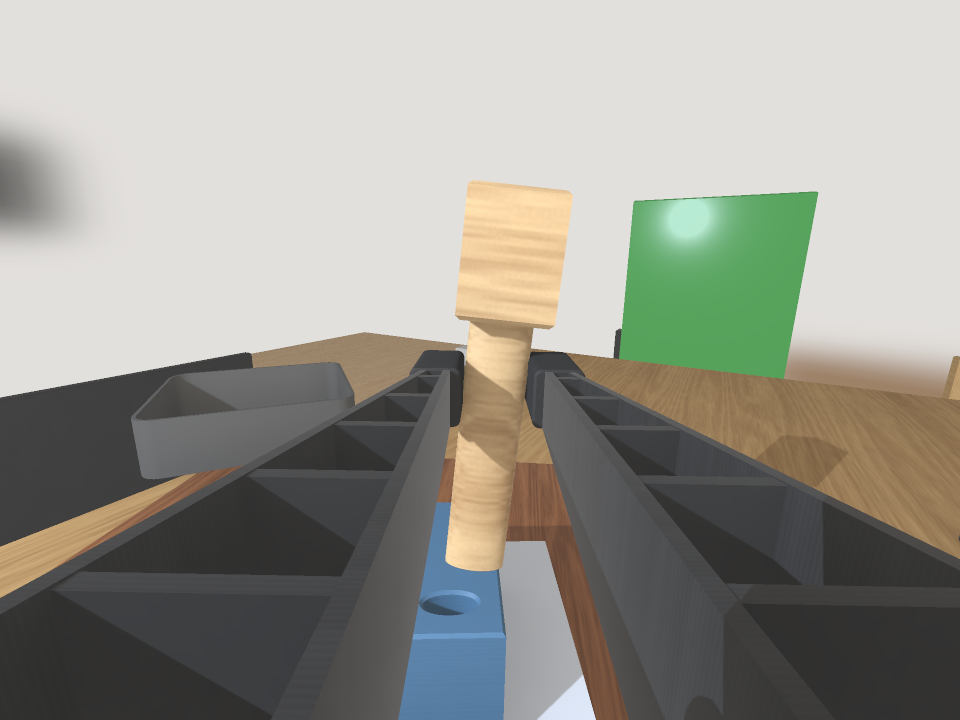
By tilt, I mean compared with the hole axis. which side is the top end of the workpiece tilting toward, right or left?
right

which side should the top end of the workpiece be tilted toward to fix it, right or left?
left

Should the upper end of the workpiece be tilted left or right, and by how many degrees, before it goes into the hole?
Left, 5 degrees

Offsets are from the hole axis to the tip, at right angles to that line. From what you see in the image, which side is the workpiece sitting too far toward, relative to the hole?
The right

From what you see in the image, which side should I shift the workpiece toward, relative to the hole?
The left

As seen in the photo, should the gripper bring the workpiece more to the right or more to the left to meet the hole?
It should bring it more to the left.

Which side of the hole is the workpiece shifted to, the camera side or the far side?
The camera side, 7.0 mm.

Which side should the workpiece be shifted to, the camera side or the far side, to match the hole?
The far side, 7.0 mm.

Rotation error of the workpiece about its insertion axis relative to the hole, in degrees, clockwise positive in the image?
+2

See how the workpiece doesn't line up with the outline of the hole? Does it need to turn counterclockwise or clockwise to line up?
counterclockwise

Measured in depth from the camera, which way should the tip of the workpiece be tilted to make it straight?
Away from the camera
